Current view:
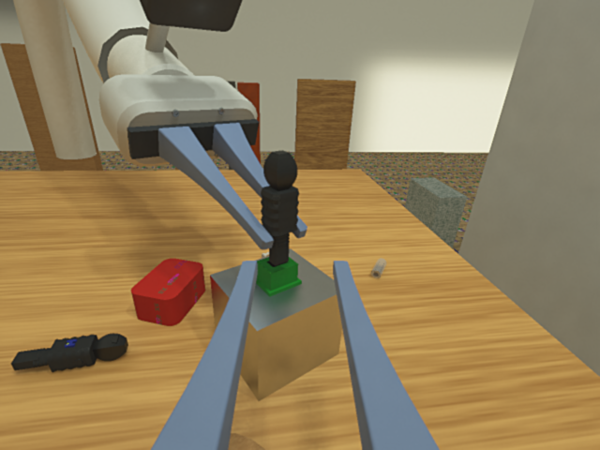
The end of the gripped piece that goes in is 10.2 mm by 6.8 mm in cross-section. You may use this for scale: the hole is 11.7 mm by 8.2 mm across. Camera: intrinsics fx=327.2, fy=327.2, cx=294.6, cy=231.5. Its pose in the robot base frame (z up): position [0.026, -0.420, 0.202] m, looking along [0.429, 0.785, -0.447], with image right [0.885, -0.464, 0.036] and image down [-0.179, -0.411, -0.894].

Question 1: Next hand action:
Shift the gripped piece 1 mm to the left and 9 mm further from the camera. Then slide it straight in.

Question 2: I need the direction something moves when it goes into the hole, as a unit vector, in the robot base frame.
[0.00, 0.00, -1.00]

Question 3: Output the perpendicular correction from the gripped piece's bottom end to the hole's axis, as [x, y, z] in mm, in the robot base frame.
[3.1, 8.8, 0.0]

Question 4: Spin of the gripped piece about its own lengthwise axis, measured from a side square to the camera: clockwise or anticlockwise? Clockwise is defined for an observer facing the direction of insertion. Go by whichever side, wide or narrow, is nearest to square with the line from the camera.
anticlockwise

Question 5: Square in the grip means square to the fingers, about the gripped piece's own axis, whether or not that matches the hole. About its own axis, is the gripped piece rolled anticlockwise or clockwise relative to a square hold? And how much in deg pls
Unclear from this view: probably between 20° clockwise and 8° anticlockwise. A closer look or another angle would help.

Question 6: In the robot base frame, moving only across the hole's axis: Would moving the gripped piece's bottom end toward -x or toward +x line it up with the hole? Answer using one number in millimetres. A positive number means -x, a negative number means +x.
-3
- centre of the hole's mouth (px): [277, 261]
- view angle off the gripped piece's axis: 58°
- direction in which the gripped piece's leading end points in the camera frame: [-0.04, 0.89, 0.45]
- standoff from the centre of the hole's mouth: 6 mm
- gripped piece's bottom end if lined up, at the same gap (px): [277, 253]
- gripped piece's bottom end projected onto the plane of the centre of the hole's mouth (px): [278, 270]
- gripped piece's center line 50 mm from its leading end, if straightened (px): [280, 180]
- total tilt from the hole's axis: 0°
